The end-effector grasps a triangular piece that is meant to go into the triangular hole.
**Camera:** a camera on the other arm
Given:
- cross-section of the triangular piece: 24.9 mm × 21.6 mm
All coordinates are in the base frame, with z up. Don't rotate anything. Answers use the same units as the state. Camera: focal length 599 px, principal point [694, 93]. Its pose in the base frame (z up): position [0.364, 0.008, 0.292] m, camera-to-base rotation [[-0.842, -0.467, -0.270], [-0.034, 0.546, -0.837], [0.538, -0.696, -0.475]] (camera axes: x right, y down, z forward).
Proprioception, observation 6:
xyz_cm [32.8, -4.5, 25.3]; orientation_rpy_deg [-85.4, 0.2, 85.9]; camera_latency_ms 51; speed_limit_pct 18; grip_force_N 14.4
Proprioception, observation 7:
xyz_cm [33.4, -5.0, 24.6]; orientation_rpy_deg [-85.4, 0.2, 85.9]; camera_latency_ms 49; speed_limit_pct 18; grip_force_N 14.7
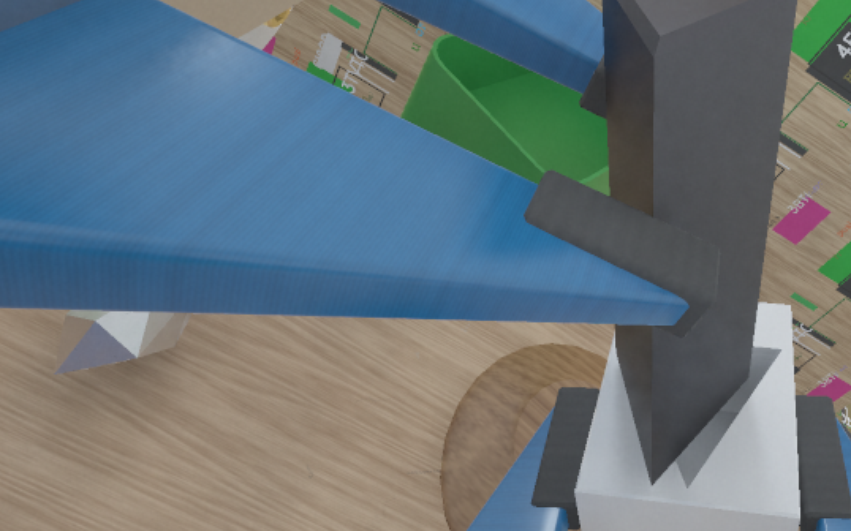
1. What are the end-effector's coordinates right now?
[33.4, -5.0, 24.6]
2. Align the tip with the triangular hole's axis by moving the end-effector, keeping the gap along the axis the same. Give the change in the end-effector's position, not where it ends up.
[-0.4, -0.4, 0.2]
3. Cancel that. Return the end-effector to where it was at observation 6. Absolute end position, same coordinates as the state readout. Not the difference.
[32.8, -4.5, 25.3]
